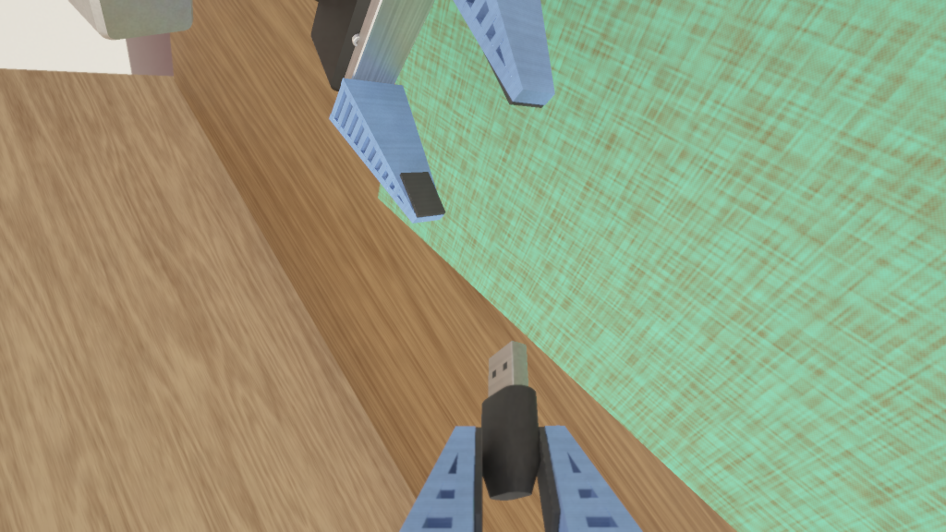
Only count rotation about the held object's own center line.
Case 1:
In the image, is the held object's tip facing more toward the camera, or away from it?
away
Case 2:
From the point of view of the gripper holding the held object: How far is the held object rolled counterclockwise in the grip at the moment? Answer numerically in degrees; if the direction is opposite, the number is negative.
-29
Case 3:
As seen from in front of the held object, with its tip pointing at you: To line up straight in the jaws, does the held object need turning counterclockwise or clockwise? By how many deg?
clockwise, 29°
